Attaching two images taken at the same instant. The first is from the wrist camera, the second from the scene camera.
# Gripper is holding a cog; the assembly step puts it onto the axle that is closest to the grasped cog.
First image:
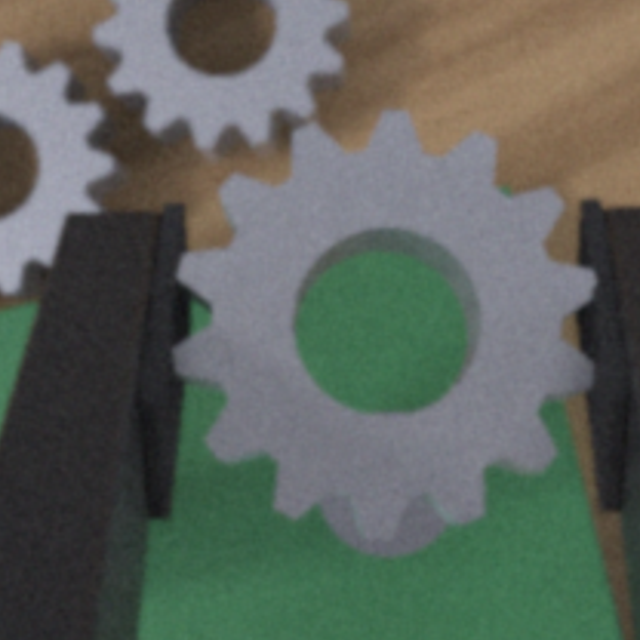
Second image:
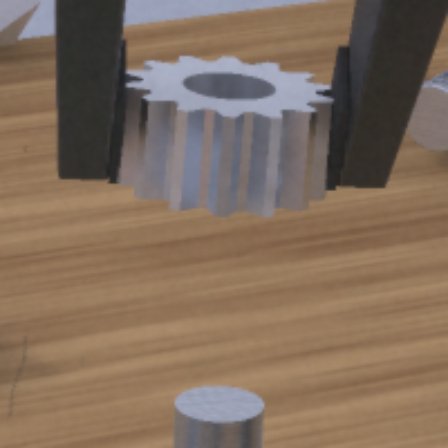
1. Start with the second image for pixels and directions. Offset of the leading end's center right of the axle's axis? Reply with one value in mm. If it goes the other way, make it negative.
-1
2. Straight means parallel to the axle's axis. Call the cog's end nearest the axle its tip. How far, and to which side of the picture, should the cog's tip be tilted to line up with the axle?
2° to the right
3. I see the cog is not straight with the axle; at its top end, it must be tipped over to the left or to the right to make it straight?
It must be tipped to the left.
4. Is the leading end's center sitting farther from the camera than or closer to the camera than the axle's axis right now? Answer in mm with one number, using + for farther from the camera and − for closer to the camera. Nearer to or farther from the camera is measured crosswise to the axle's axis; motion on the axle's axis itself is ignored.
12
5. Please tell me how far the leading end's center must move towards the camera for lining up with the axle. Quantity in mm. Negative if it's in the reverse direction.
12
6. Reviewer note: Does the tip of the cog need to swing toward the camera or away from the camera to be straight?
The tip needs to swing 3° away from the camera.
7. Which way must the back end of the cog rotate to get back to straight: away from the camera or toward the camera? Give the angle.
Toward the camera, 3°
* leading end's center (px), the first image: [381, 337]
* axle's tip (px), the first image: [388, 483]
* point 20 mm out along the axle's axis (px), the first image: [386, 491]
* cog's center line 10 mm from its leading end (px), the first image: [385, 326]
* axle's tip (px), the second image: [219, 403]
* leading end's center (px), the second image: [221, 183]
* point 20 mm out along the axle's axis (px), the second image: [224, 269]
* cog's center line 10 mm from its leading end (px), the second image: [227, 114]
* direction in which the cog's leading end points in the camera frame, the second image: [-0.09, 0.95, 0.31]
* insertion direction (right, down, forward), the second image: [-0.05, 0.93, 0.36]
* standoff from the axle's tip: 28 mm
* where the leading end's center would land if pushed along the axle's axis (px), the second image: [214, 370]
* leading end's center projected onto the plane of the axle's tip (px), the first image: [385, 348]
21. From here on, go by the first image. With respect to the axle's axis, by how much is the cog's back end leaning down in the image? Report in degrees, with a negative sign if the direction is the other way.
-2
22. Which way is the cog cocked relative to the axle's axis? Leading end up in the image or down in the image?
down
